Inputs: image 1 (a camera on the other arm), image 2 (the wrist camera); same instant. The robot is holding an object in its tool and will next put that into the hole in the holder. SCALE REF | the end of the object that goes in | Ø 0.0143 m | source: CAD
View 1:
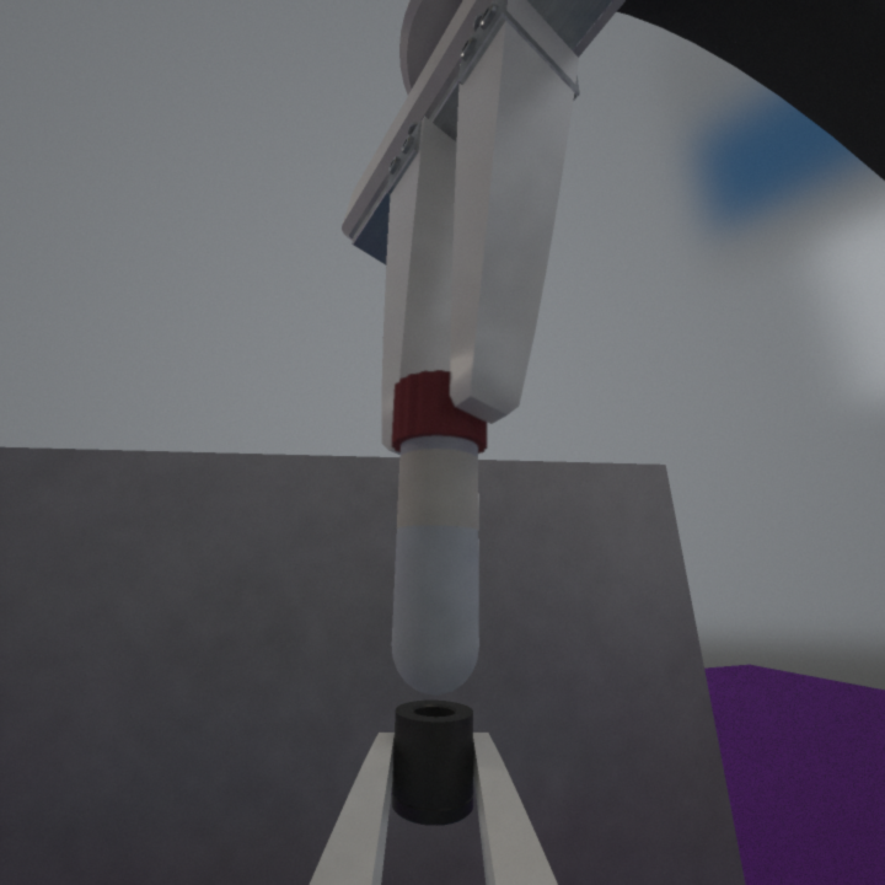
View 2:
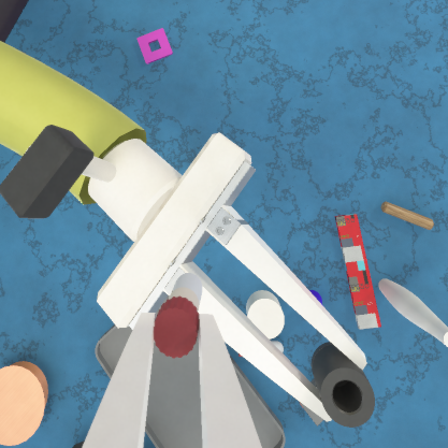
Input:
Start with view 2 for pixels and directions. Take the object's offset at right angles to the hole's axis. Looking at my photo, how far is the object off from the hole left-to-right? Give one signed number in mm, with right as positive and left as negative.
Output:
-72.2 mm
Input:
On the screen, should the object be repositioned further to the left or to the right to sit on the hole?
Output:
It should be repositioned further to the right.
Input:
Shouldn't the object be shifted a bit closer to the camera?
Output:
No
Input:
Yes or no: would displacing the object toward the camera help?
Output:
No
